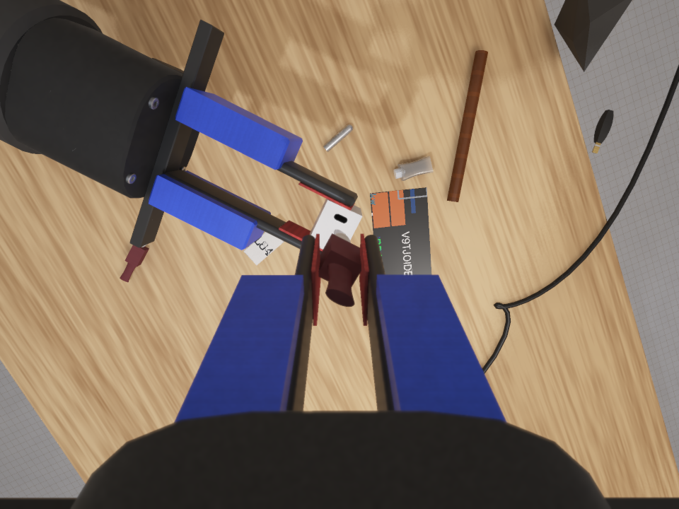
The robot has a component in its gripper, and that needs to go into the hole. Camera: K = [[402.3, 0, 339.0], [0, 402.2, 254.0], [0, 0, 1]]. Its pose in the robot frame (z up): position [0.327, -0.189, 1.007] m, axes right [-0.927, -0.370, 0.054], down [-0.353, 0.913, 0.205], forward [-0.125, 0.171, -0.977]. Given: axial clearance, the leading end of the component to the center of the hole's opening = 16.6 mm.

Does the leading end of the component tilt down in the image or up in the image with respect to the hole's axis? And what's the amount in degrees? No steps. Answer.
0°

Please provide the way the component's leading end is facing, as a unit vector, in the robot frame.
[0.00, -0.15, -0.99]

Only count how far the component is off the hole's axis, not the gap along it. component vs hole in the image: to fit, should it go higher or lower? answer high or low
high

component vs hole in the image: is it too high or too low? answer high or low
low

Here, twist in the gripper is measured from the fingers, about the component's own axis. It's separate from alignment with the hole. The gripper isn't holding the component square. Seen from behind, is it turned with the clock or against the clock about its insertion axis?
It's turned with the clock.

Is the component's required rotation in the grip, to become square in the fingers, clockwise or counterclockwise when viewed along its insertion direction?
Counterclockwise

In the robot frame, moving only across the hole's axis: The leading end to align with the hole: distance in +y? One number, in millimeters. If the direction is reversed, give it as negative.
-1

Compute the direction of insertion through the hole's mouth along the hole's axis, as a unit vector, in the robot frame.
[0.00, -0.15, -0.99]

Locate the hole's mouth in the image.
(340, 218)

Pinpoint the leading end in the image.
(340, 231)

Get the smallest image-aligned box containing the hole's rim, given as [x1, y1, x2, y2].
[334, 214, 346, 222]

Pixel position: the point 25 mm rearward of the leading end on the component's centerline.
(340, 251)

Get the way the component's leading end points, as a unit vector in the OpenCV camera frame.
[0.00, -0.34, 0.94]

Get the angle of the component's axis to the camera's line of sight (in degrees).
16

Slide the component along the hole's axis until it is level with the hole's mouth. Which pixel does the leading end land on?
(340, 221)

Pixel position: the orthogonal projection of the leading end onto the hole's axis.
(340, 228)

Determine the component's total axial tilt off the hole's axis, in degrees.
0
